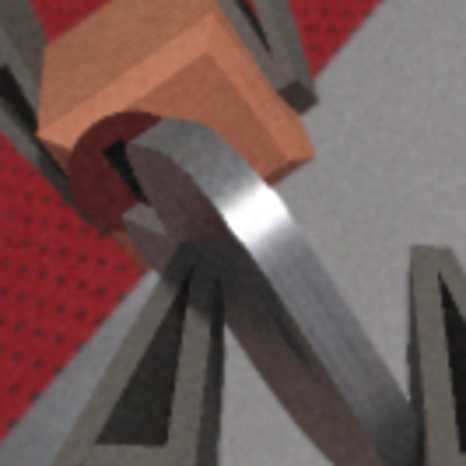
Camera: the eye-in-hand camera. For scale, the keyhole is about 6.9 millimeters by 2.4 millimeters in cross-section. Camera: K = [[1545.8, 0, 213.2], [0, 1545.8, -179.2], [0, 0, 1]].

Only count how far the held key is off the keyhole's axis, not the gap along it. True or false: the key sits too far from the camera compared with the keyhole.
False
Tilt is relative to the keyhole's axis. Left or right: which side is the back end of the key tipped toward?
Right
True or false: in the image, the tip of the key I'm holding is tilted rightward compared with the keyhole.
False
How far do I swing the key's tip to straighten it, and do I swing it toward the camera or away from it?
17.8°, toward the camera
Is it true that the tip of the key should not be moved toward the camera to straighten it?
No
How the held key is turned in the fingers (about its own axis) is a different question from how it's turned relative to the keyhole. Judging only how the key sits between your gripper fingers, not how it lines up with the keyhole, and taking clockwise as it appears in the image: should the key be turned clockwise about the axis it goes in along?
Yes
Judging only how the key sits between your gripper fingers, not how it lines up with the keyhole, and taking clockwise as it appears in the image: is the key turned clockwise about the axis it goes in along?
No
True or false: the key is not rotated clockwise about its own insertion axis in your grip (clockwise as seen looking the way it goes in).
True
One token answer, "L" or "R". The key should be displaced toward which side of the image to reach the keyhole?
L
